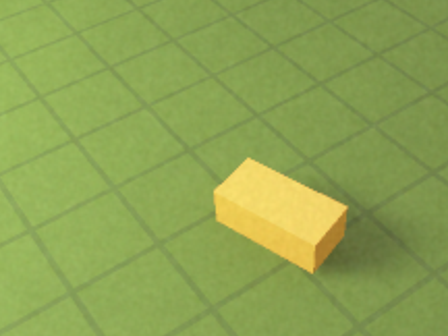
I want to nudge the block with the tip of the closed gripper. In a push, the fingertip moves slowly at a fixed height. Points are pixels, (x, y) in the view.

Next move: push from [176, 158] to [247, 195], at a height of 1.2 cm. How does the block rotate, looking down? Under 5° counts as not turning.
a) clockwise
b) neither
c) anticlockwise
b
